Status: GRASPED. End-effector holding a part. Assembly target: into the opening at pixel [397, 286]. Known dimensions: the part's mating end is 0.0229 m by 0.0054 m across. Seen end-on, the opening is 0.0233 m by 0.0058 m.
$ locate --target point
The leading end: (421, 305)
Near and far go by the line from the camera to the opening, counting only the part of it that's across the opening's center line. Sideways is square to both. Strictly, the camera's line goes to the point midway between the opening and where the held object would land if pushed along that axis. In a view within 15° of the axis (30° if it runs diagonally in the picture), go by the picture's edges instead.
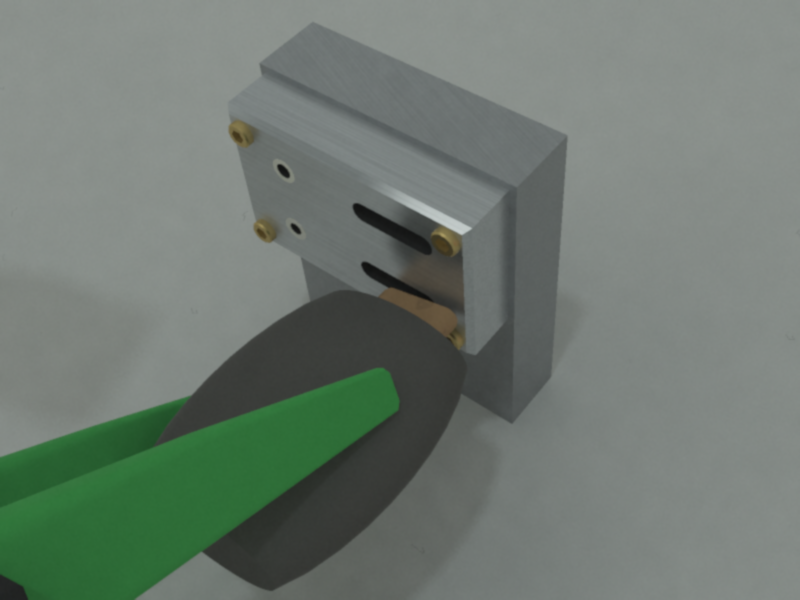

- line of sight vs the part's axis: 62°
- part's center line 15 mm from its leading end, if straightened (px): (382, 346)
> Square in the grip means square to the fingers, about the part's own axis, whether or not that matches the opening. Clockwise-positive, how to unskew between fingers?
-26°
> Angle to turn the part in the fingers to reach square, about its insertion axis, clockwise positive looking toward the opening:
-26°
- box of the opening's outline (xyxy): [360, 258, 436, 315]
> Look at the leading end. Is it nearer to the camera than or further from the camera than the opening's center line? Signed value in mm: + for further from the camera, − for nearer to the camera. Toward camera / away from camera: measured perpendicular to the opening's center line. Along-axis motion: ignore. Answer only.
-4.6
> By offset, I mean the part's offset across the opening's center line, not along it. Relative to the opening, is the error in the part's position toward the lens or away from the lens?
Toward the lens
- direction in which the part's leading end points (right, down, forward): [0.62, -0.63, 0.47]
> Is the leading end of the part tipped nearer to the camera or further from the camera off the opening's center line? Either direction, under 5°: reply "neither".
neither
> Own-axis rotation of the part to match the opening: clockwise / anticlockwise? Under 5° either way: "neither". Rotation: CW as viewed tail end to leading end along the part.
clockwise
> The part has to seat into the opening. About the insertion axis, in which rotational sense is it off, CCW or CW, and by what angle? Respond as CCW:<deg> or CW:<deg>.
CCW:14
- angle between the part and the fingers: 20°
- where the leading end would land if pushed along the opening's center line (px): (426, 301)
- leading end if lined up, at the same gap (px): (393, 290)
